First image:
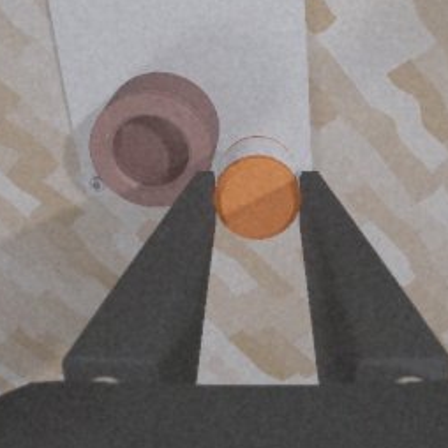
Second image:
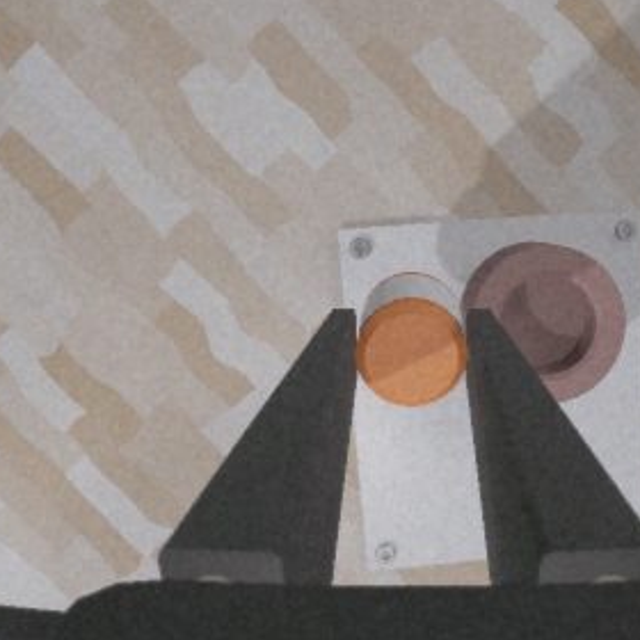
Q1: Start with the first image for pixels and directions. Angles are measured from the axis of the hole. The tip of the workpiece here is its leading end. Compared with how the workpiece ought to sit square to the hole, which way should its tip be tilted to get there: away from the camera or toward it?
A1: Toward it

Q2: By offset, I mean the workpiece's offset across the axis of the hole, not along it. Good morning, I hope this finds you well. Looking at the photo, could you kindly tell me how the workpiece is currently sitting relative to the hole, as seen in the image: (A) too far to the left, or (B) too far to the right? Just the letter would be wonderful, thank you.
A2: B
